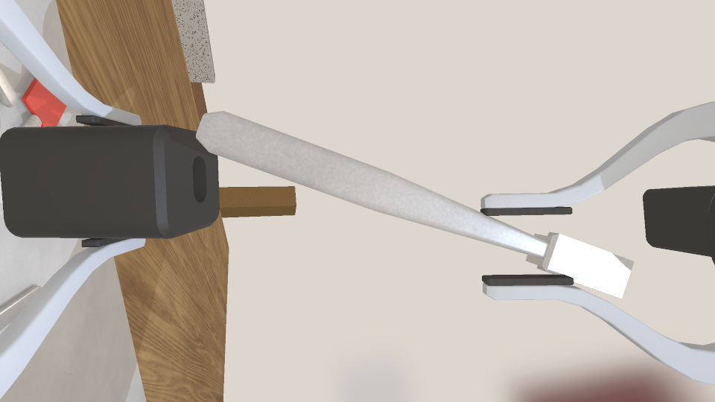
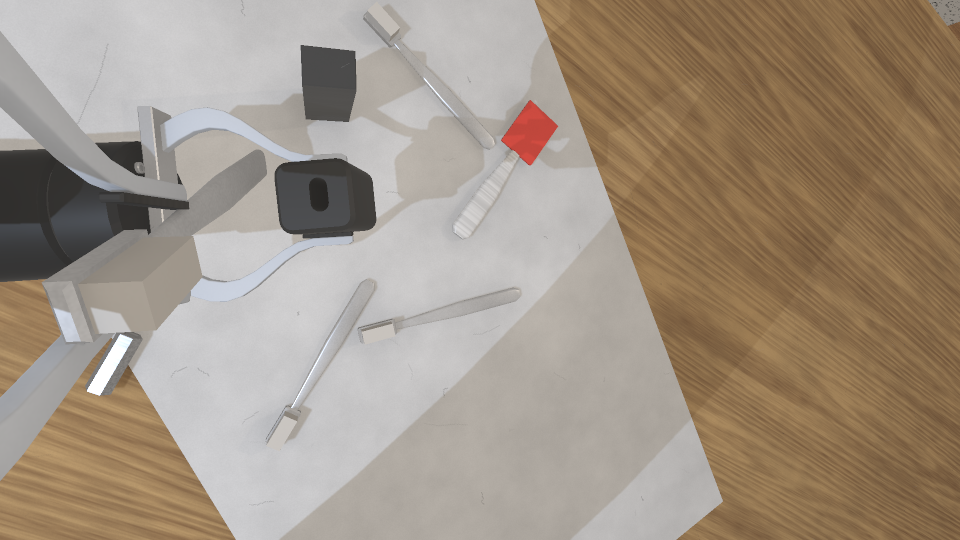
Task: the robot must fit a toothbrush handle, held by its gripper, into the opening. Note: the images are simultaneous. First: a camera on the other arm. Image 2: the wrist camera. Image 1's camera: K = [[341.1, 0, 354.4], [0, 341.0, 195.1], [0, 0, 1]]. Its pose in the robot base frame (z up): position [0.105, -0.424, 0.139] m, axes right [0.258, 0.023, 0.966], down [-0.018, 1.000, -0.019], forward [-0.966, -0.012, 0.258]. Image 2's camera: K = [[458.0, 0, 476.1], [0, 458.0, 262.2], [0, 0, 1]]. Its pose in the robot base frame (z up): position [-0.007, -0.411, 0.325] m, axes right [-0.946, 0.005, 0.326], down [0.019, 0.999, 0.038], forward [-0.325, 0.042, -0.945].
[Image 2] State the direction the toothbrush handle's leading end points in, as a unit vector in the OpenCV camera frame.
[-0.18, -0.39, 0.90]

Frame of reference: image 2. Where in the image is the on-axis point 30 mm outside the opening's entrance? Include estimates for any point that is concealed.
(290, 187)

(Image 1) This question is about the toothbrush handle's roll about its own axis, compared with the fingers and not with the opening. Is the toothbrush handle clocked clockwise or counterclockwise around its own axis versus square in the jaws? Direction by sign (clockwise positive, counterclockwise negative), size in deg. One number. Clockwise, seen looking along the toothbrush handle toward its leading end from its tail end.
-1.5

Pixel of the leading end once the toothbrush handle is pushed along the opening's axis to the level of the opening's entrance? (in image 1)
(161, 126)

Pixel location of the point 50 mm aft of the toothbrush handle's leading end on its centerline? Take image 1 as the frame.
(387, 193)

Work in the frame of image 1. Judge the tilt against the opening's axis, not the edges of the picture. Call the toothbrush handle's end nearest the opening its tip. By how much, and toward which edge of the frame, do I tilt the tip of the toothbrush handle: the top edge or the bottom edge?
20.7° toward the bottom edge

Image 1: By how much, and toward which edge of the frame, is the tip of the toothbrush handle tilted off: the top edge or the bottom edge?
20.7° toward the top edge

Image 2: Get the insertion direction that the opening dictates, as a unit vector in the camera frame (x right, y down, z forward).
[0.00, -0.06, 1.00]

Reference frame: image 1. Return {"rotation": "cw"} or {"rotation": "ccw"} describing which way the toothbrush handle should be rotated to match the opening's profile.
{"rotation": "ccw"}

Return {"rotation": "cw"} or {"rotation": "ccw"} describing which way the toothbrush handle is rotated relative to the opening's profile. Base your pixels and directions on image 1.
{"rotation": "cw"}

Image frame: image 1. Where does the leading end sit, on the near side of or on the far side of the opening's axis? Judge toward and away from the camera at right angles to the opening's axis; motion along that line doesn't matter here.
Near side

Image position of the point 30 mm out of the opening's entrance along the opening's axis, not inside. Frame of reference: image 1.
(297, 179)

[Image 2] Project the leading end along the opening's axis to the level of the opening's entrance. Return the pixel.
(273, 165)

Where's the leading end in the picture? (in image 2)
(262, 161)

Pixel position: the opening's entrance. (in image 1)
(199, 179)

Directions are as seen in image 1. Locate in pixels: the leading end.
(201, 126)

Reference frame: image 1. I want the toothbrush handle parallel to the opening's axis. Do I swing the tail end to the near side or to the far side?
Near side

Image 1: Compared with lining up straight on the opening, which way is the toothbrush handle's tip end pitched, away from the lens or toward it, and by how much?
Toward the lens, 7.7°

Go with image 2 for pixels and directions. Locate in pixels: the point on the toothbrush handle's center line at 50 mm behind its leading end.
(220, 194)

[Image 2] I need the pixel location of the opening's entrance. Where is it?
(318, 194)
